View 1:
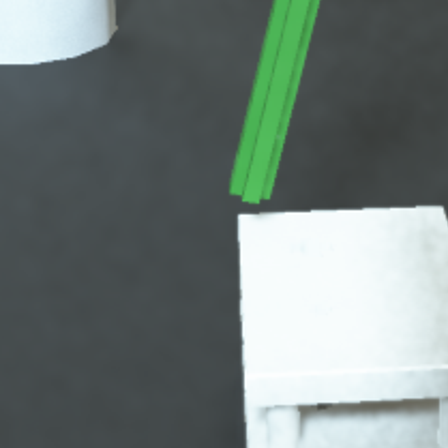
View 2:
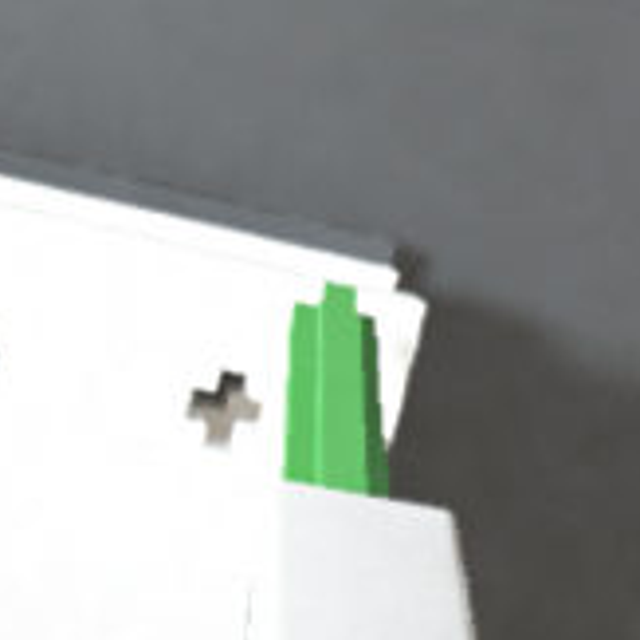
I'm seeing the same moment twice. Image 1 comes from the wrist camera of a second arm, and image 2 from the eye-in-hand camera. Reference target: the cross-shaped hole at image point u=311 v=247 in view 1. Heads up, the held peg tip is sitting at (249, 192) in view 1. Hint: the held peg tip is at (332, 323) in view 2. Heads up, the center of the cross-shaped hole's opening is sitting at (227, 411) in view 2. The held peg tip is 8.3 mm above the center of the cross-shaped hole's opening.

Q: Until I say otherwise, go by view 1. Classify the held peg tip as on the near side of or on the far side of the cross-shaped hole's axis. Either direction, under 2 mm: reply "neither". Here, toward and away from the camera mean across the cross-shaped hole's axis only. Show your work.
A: View 1: tip at (249, 192), cross-shaped hole at (311, 247)
View 2: tip at (332, 323), cross-shaped hole at (227, 411)
Let g be the gap along the axis, d the offset away from view 1's camera, and s the offset to the right in view 1
s ≈ -10.7 mm
In view 1 it looks 9.7 mm out along the axis: 0.88 g + 0.47 d + 0.01 s = 9.7
In view 2 it looks 10.0 mm across the axis (right is positive): 0.85 d - 0.53 s = 10.0
Solving: g = 8.4 mm, d = 5.1 mm
Answer: Far side
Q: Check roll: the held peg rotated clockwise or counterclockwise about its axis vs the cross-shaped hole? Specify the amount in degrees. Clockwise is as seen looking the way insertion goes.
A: Counterclockwise, 3°
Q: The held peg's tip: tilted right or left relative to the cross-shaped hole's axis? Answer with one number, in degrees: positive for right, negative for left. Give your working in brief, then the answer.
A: Tip at (249, 192)
30 mm back along its center line: (287, 37)
If it were straight, that would be at (244, 31)
The difference has a component of 42.6 px right
At about 5.94 px/mm, that's 42.6 / 5.94 = 7.2 mm
Its tail end leans asin(7.2 / 30) = 14° that way, so its tip points left
Answer: -14
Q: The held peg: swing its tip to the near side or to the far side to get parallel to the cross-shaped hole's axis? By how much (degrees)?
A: Near side, 2°
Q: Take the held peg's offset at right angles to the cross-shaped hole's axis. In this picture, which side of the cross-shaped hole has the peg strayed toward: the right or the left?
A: It has strayed toward the left.
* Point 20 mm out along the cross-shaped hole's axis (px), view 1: (310, 141)
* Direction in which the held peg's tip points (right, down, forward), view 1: [-0.23, 0.91, 0.35]
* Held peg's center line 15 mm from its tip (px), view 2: (332, 400)
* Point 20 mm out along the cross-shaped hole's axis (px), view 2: (244, 466)
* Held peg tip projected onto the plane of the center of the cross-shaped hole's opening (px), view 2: (321, 306)
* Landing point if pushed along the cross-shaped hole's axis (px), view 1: (250, 234)
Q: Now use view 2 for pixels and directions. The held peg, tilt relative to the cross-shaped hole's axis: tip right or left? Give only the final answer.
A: Right
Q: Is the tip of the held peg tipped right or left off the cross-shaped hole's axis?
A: Right
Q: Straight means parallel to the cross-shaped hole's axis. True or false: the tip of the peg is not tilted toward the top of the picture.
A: False
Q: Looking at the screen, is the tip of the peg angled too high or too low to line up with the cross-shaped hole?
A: Too high
